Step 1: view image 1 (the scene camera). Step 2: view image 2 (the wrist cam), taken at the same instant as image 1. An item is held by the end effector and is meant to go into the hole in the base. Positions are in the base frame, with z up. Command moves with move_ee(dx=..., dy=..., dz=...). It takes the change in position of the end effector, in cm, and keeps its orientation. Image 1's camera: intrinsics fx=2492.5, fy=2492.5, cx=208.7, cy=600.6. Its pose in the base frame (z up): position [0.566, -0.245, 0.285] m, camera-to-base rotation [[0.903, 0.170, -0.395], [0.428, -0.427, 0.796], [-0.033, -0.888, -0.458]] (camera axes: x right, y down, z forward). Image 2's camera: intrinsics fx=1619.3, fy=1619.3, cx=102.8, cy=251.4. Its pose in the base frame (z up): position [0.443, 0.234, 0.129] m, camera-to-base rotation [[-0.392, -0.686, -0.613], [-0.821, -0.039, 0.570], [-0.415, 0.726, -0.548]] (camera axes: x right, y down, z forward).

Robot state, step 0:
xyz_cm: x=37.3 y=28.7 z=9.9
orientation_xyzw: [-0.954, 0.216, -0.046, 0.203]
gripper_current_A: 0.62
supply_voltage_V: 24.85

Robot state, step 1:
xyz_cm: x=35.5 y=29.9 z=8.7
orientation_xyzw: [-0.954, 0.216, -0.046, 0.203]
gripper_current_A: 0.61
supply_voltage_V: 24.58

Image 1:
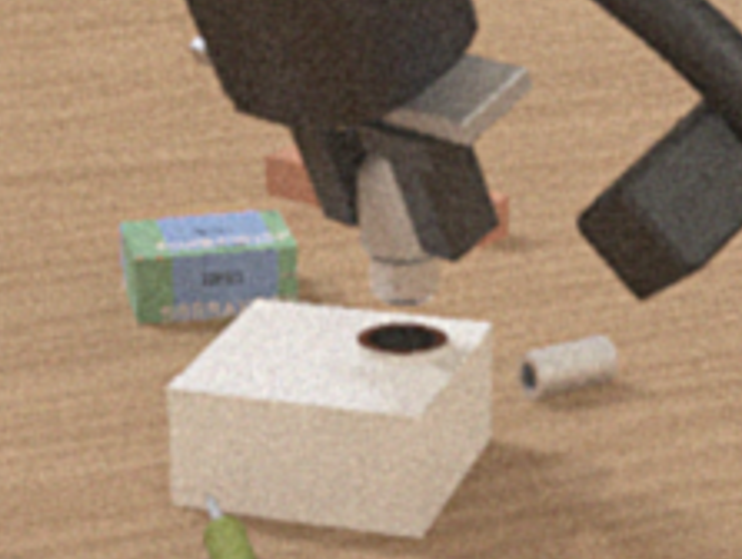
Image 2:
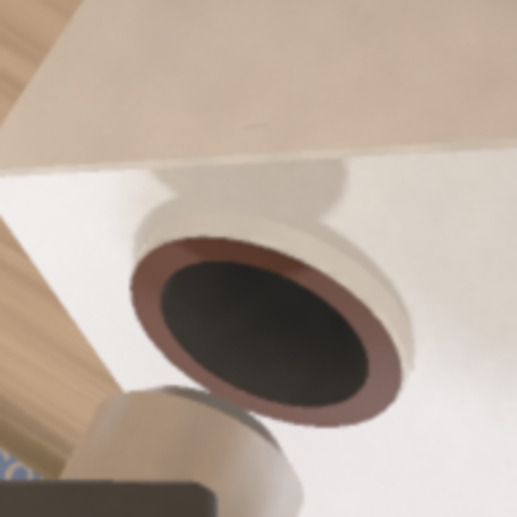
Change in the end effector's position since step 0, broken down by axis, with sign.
x=-1.8 y=1.2 z=-1.2
